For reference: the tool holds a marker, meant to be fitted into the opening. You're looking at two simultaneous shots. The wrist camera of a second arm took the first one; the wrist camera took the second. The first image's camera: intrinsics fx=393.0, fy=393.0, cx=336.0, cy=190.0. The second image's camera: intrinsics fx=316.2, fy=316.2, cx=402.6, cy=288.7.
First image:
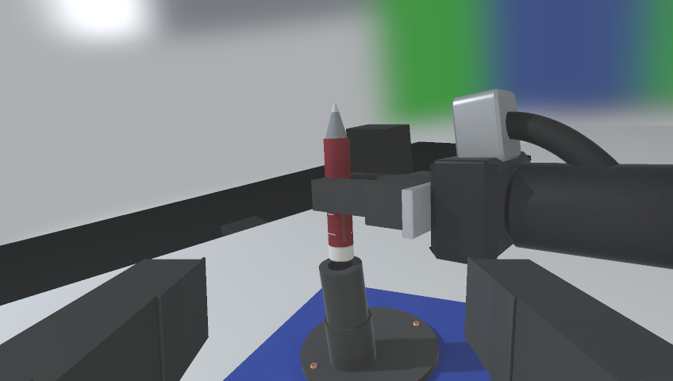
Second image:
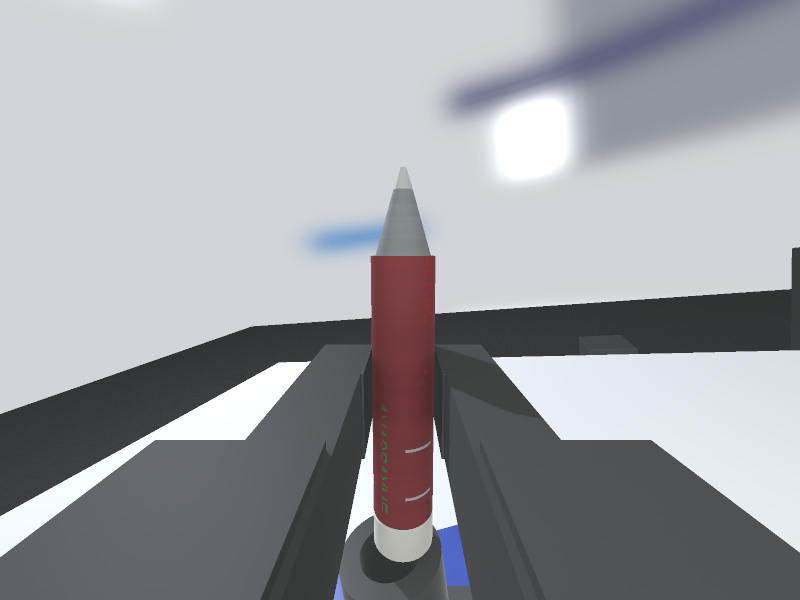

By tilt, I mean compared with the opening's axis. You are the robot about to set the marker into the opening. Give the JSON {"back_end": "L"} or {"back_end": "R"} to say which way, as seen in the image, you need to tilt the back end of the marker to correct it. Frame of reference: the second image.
{"back_end": "L"}
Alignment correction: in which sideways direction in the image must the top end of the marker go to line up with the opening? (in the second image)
Left
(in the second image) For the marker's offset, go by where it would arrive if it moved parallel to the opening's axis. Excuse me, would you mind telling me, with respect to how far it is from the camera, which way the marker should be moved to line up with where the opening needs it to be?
Nearer the camera
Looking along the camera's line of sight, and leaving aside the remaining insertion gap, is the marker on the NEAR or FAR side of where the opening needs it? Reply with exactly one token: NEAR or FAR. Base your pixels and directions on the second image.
FAR
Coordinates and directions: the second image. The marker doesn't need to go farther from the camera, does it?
No, it doesn't.
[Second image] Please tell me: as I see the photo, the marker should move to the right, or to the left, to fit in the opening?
To the left
